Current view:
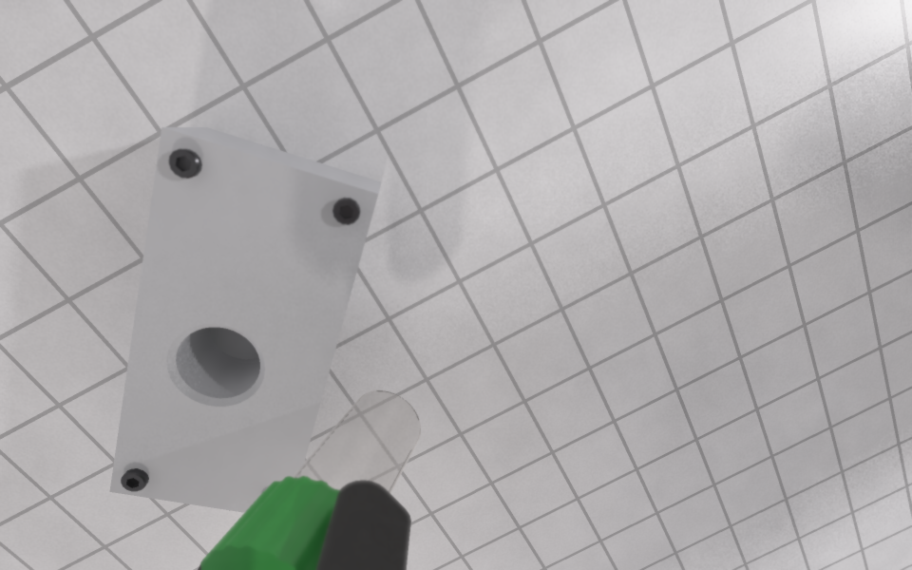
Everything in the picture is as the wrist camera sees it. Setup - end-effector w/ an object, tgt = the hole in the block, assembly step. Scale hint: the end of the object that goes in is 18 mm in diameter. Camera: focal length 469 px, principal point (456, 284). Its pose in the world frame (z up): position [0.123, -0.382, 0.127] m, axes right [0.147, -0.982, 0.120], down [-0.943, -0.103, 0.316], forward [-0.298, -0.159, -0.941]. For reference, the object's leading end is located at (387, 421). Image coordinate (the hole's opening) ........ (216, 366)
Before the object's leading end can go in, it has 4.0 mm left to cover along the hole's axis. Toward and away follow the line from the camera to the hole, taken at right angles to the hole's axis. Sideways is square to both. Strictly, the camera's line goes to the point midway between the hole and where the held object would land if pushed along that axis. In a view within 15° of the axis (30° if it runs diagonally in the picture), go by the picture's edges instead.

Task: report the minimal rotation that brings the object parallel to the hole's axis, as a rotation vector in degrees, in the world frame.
[21, 2, 0]
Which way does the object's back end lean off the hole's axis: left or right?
Left
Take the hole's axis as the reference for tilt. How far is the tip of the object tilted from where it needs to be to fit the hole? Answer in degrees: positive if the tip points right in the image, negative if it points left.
+20°
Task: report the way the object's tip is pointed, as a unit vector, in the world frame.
[0.03, -0.35, -0.93]
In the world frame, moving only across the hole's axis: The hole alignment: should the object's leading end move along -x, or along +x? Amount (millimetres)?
9.5 mm +x
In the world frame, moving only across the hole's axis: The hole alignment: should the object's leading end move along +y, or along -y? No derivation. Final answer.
+y
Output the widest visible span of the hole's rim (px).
86
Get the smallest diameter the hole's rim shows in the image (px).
71
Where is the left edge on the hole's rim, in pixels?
(174, 355)
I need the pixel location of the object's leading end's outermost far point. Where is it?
(377, 445)
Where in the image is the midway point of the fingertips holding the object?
(302, 545)
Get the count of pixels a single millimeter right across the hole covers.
4.6
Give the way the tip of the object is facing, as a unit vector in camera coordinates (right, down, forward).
[0.24, -0.29, 0.93]
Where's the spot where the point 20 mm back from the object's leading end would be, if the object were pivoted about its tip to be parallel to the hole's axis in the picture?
(385, 478)
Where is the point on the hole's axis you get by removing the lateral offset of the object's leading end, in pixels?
(210, 375)
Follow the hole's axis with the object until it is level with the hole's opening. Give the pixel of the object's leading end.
(387, 411)
